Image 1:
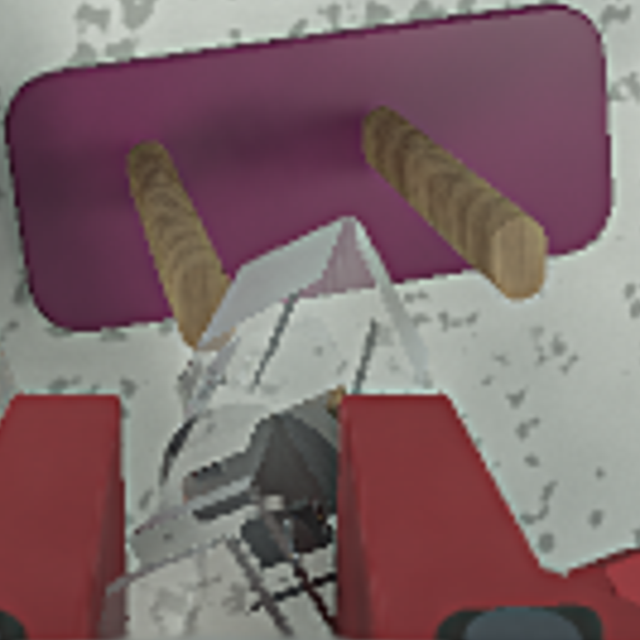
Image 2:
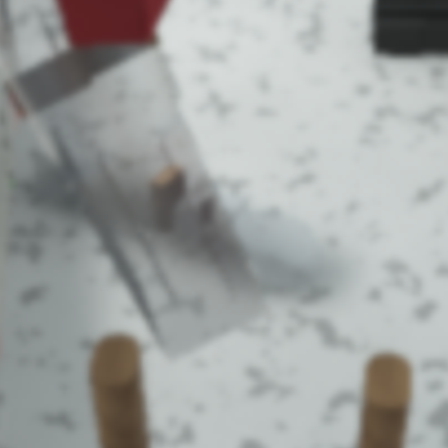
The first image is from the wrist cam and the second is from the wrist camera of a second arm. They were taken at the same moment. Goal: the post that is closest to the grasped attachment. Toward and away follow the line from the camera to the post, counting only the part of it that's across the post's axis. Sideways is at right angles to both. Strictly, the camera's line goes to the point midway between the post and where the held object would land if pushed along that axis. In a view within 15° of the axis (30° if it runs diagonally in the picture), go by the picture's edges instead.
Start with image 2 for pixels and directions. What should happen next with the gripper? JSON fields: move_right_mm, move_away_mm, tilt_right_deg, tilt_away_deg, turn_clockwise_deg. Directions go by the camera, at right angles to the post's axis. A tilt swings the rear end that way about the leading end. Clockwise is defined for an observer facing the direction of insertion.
{"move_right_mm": -9.2, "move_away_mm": 1.3, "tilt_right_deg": 19, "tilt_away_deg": -4, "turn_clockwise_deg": 23}
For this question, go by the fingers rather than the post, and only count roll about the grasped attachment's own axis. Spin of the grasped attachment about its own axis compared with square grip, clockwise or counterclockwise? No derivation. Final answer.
Counterclockwise
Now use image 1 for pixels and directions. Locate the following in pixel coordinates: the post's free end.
[205, 310]
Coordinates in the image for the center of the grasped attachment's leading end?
[334, 312]
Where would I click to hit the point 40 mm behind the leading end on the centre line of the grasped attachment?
[236, 587]
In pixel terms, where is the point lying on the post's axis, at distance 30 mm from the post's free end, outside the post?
[266, 460]
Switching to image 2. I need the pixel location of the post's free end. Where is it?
[114, 358]
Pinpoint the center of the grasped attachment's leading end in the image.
[204, 298]
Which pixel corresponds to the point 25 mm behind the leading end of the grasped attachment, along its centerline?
[87, 68]
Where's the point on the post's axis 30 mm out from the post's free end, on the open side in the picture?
[78, 85]
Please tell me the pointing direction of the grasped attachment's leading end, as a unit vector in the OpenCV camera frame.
[0.37, 0.66, 0.65]
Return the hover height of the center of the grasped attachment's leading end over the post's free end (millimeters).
8 mm
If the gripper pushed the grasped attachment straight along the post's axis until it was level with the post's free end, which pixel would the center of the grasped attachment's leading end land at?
[207, 358]
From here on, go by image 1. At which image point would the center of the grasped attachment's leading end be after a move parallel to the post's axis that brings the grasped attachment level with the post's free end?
[315, 282]
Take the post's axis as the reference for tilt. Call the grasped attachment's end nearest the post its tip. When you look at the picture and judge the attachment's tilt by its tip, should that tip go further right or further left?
The tip should go further left.
